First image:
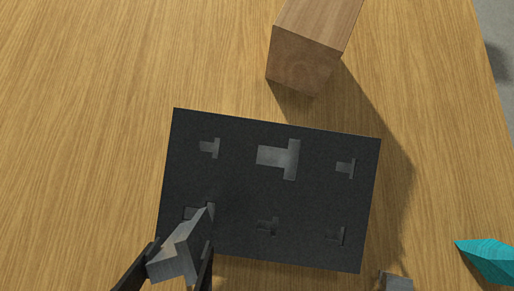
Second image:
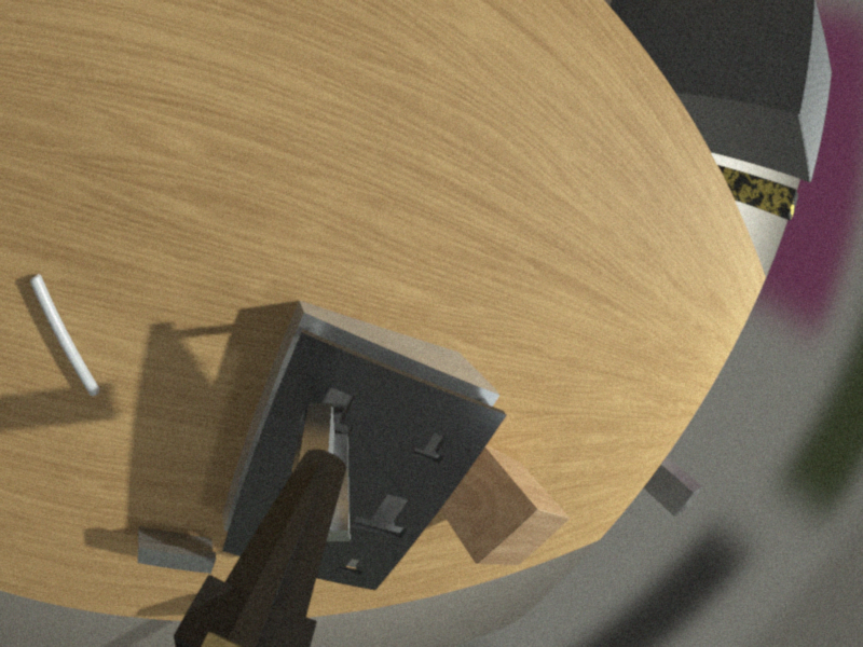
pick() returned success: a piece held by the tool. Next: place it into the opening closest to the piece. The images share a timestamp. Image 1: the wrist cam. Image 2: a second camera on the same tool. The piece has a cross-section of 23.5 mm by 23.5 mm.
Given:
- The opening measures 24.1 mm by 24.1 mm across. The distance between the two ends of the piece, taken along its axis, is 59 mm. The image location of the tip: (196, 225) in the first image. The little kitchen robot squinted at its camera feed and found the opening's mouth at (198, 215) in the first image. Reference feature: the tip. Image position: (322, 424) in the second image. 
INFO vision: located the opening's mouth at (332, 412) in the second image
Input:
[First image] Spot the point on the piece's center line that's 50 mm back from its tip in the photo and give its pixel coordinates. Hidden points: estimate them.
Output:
(176, 259)

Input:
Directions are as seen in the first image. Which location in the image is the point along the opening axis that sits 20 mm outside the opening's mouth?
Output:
(191, 224)

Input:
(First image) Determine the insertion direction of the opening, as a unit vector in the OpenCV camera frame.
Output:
[-0.01, -0.02, 1.00]

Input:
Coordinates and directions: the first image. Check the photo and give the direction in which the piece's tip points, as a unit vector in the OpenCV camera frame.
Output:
[-0.03, -0.02, 1.00]

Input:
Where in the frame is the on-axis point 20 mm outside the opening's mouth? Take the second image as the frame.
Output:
(330, 436)

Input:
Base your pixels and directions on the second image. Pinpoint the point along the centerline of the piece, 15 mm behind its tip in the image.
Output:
(320, 444)

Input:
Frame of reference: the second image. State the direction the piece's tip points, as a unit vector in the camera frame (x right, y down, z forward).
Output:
[-0.17, -0.35, 0.92]

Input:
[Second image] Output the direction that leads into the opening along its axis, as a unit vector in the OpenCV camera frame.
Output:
[-0.19, -0.33, 0.92]

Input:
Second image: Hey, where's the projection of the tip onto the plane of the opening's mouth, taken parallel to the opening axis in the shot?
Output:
(323, 412)

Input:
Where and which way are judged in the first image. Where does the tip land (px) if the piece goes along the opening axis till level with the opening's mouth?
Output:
(200, 220)

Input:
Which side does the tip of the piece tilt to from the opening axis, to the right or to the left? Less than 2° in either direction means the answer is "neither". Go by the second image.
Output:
neither

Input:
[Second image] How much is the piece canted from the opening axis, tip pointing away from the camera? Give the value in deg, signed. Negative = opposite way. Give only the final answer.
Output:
-1

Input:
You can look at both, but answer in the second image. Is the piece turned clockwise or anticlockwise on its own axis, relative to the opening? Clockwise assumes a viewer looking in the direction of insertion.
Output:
anticlockwise

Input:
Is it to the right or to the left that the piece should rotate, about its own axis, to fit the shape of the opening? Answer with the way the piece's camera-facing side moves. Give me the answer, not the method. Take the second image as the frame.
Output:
right
